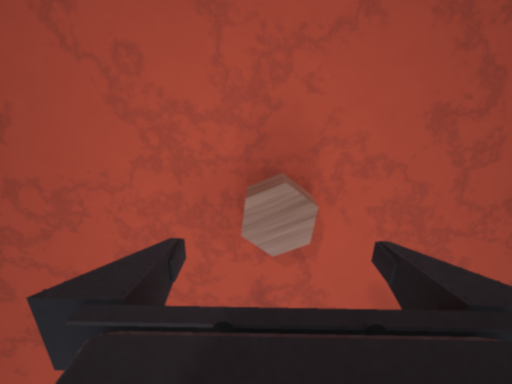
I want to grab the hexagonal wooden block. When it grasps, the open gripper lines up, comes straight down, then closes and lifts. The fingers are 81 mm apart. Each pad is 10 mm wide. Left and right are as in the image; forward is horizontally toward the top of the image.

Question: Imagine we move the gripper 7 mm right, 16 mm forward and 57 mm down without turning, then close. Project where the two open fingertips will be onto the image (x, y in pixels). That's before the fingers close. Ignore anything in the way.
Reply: (219, 176) and (347, 178)

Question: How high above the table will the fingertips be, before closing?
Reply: 11 mm

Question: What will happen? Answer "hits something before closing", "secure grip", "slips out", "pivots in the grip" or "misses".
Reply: slips out
